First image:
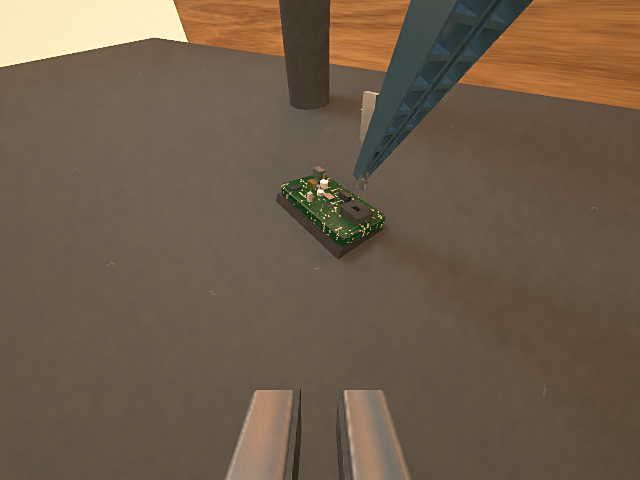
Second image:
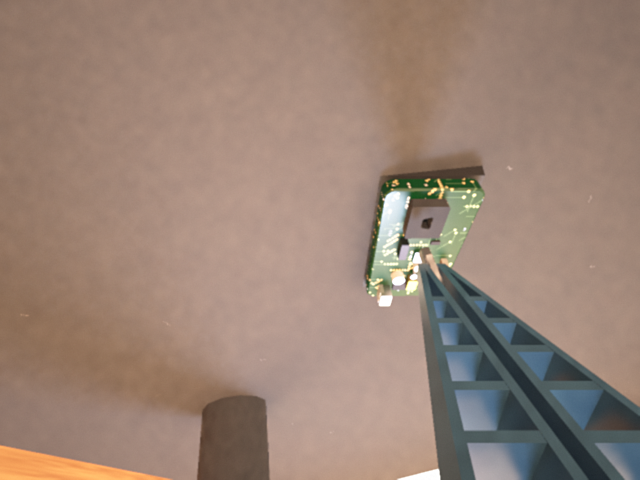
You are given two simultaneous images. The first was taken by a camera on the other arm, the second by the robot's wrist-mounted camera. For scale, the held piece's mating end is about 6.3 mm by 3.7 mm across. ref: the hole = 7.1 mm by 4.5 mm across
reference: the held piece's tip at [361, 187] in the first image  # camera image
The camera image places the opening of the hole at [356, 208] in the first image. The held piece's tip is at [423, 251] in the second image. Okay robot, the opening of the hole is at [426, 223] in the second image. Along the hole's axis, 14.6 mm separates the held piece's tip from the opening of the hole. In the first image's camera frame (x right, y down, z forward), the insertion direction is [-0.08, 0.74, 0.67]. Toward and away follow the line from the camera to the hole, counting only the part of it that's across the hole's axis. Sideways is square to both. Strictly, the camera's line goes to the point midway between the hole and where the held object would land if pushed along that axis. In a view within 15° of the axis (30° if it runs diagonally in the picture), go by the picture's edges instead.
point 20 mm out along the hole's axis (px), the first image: [362, 184]
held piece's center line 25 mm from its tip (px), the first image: [365, 153]
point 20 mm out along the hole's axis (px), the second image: [438, 255]
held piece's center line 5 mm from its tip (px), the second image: [426, 260]
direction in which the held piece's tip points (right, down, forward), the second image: [-0.09, -0.75, 0.66]
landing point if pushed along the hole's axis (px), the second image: [415, 228]
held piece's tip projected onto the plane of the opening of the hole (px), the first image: [357, 204]

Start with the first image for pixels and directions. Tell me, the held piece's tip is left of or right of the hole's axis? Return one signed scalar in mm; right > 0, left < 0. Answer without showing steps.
0.2

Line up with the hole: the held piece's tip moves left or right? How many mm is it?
0.2 mm left

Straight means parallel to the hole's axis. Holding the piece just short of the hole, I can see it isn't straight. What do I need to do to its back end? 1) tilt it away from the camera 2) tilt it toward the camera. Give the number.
1

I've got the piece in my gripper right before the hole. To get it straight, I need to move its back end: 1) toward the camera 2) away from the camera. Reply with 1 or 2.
2

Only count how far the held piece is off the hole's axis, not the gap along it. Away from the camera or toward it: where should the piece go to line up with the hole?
Toward it

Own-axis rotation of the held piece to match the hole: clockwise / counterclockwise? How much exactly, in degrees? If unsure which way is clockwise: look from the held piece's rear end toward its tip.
0°

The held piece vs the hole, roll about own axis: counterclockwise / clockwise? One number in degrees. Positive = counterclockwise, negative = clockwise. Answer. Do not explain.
0

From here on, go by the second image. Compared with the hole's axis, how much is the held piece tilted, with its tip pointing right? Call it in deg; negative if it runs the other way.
-3
